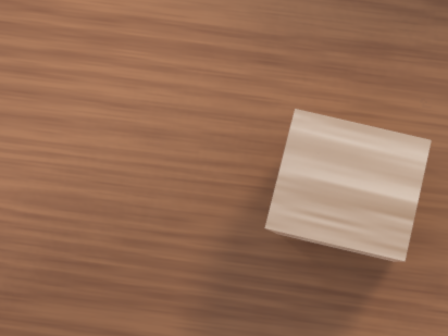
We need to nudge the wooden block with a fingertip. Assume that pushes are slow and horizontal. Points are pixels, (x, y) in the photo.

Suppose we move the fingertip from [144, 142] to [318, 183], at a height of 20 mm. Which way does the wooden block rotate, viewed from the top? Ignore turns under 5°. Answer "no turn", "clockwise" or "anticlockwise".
no turn
